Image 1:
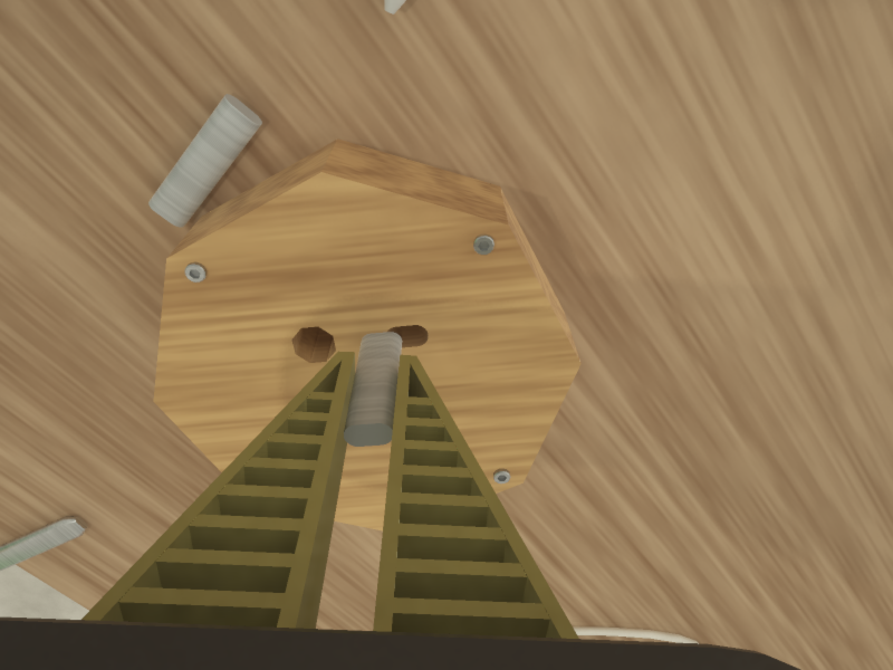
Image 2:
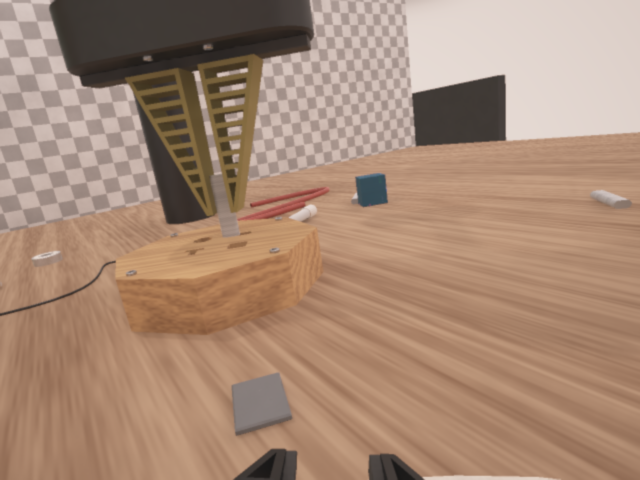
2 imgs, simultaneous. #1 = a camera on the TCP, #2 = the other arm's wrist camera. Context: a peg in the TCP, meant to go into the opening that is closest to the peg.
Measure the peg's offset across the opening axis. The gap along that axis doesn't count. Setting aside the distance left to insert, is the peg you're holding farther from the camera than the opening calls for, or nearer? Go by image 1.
Farther
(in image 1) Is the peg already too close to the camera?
No
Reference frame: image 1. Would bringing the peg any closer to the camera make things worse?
No
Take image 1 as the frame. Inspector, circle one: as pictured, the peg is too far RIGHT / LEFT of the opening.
Left
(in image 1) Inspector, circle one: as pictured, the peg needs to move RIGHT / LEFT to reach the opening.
Right
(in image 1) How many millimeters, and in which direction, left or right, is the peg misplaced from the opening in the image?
7 mm, left
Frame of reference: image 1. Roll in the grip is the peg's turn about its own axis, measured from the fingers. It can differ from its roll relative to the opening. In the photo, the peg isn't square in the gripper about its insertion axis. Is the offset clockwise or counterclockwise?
Counterclockwise
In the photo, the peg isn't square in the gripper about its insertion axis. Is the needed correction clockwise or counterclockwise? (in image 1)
Clockwise
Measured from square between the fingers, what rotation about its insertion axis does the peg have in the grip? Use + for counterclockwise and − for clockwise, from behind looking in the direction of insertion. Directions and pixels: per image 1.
9°
